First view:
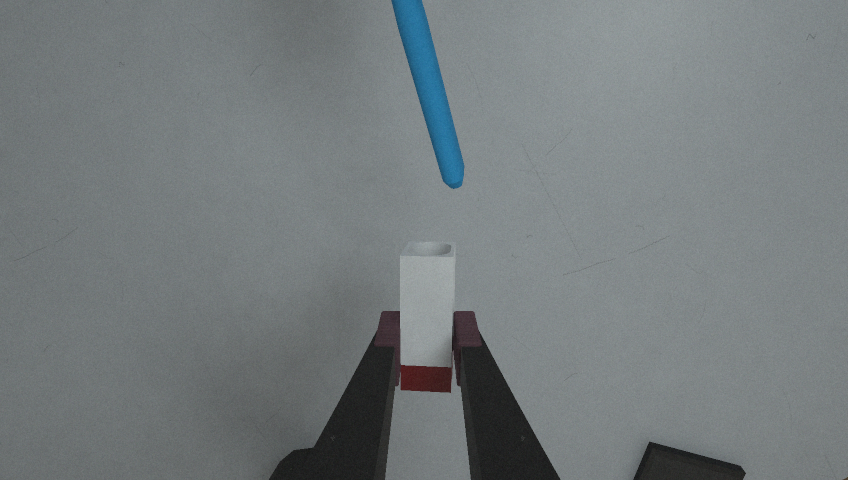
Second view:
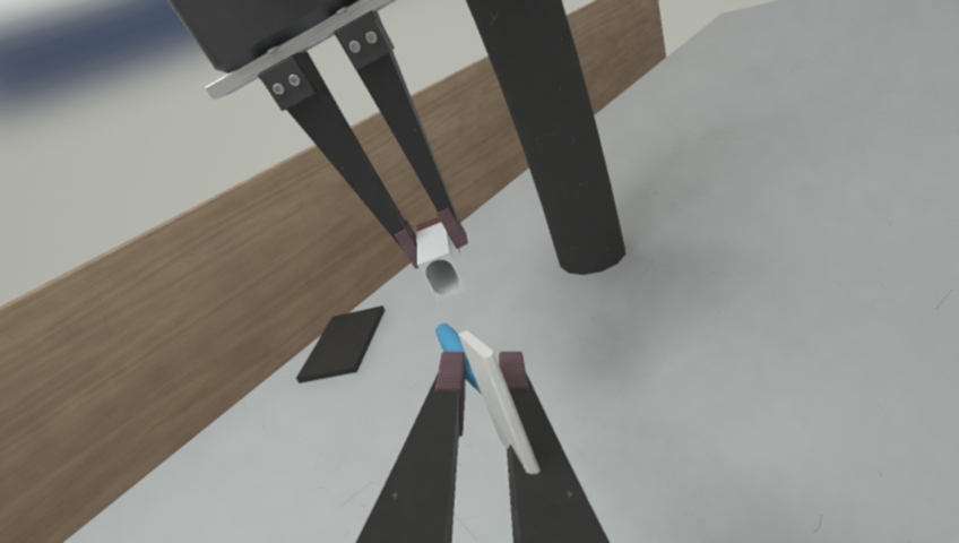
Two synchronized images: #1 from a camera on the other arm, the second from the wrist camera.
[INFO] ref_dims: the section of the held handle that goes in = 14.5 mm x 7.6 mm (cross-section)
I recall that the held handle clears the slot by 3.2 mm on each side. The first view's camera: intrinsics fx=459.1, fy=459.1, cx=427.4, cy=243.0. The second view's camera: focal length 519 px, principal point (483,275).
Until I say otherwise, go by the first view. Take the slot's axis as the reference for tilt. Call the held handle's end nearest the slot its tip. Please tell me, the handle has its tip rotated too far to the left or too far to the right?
Too far to the right.

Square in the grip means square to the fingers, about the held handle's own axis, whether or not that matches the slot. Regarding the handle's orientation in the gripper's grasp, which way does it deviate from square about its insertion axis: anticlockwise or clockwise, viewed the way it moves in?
Anticlockwise

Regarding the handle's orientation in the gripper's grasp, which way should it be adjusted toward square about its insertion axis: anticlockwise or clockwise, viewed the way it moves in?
Clockwise

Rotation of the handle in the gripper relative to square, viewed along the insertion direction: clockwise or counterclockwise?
Counterclockwise

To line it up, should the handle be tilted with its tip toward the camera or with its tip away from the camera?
Tilt it 27° with its tip toward the camera.

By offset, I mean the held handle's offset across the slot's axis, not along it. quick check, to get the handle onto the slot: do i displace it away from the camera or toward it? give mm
toward the camera, 18.8 mm

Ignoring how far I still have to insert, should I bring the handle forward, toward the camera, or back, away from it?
I should bring it forward.

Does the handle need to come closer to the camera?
Yes.

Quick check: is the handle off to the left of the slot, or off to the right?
It's off to the right.

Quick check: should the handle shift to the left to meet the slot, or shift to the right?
It should shift to the left.
